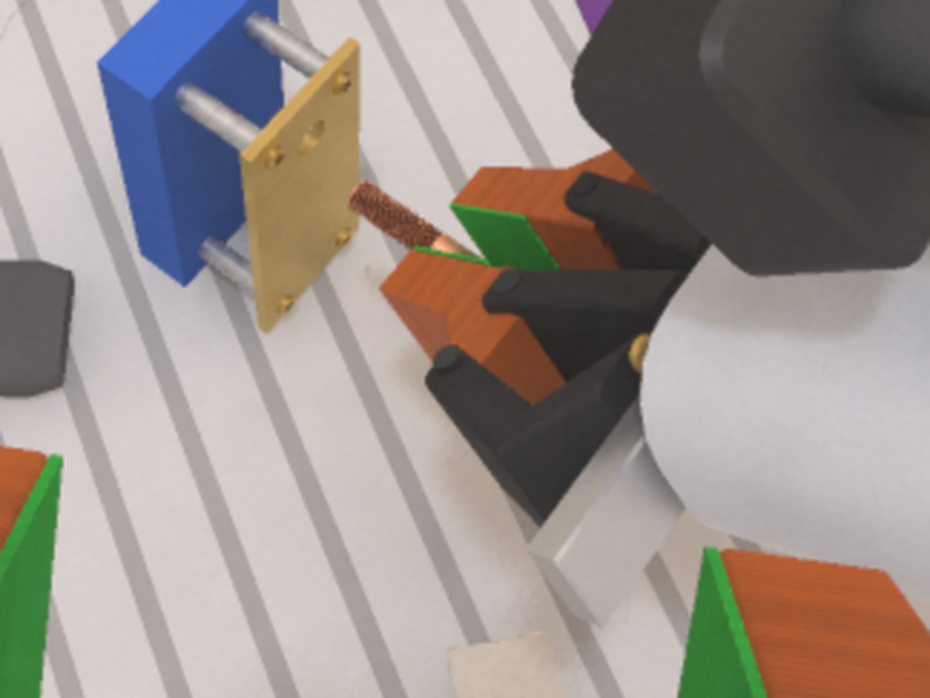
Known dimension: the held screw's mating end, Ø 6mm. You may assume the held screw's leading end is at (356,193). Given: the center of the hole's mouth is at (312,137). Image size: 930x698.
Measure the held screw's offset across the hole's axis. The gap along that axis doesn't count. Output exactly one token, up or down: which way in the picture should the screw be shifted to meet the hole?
up
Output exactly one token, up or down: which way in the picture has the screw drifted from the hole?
down
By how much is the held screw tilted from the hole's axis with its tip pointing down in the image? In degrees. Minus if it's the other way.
0.0
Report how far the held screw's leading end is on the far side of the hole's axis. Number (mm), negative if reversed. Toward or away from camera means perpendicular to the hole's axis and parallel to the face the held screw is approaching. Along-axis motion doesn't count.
-0.1
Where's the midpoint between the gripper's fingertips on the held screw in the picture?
(463,271)
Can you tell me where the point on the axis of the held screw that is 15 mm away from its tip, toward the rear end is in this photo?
(427,242)
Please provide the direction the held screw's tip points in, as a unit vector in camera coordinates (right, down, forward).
[-0.78, -0.52, 0.34]
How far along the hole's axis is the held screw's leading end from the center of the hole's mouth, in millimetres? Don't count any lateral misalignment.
12.3 mm
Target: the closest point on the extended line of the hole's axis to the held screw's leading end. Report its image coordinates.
(368,176)
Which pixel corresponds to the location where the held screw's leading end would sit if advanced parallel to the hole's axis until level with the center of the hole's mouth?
(300,154)
